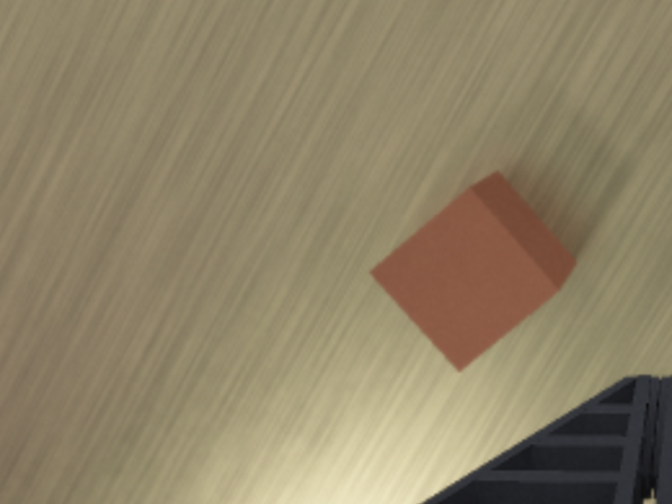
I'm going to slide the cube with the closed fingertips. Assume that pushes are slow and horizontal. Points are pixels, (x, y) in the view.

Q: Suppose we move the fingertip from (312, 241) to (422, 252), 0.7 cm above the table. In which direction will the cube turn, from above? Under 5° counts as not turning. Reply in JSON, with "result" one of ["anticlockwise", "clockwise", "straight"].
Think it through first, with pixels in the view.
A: In the view, it goes mostly right.
The center of mass is at (479, 267). Projected to the push's height, it's at (487, 259).
The push's line passes through the center of mass.
Pushing right, through the center of mass, slides it with almost no turn.
Answer: {"result": "straight"}
